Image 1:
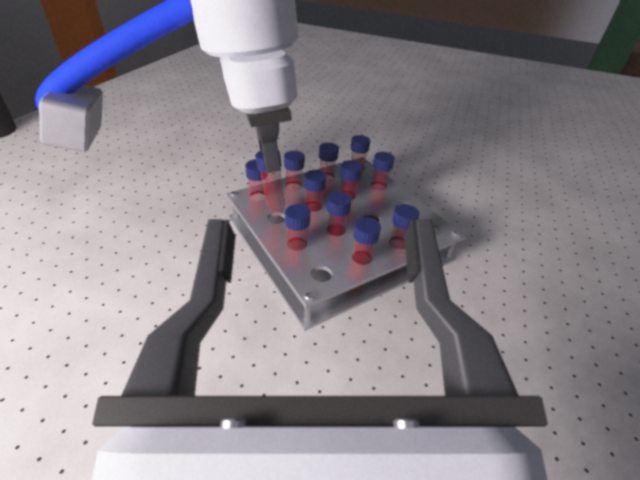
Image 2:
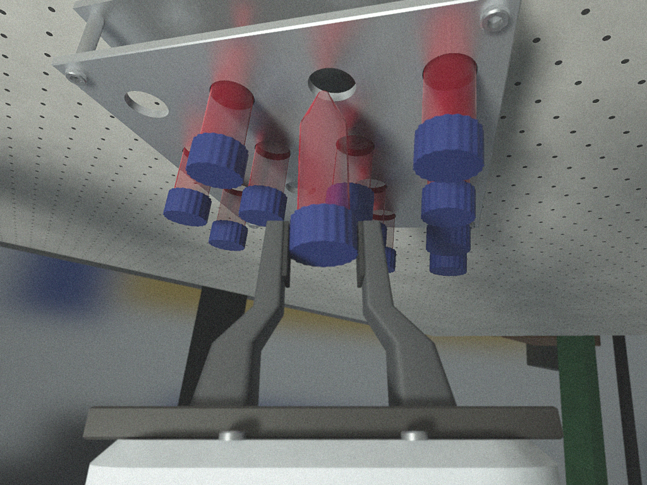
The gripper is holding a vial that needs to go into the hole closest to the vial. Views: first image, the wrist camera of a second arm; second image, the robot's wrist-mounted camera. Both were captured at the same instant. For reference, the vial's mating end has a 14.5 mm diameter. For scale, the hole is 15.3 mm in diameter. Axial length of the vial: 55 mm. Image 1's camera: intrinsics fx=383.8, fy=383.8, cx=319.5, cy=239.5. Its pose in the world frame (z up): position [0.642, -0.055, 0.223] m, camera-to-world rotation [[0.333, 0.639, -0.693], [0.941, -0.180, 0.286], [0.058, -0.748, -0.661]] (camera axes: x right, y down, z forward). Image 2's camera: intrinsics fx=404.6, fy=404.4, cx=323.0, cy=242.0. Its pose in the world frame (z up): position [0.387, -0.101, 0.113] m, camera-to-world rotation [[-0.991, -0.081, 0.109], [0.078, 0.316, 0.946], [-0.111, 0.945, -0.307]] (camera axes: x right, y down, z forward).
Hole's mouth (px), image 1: (276,218)
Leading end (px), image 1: (278,216)
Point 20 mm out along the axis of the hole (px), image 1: (275,197)
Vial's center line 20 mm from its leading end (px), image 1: (274,195)
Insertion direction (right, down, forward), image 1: [-0.06, 0.75, 0.66]
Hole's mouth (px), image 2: (331,85)
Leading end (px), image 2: (323,94)
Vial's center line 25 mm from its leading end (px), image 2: (323,160)
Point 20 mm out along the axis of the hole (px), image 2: (324,140)
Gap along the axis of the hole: 2.7 mm
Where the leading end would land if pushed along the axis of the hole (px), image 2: (324,87)
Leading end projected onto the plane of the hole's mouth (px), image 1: (278,219)
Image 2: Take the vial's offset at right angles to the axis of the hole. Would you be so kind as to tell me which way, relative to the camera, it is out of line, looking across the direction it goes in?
Away from the camera
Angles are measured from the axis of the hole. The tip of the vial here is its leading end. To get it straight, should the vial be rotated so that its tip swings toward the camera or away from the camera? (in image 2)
Toward the camera
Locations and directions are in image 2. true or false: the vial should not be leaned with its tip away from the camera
true
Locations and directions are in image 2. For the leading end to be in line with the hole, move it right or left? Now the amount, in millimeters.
2.2 mm right
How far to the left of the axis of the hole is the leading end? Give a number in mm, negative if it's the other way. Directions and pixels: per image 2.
2.2
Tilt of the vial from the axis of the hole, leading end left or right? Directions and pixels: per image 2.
Left
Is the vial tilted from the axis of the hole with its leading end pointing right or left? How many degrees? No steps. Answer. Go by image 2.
6 degrees left
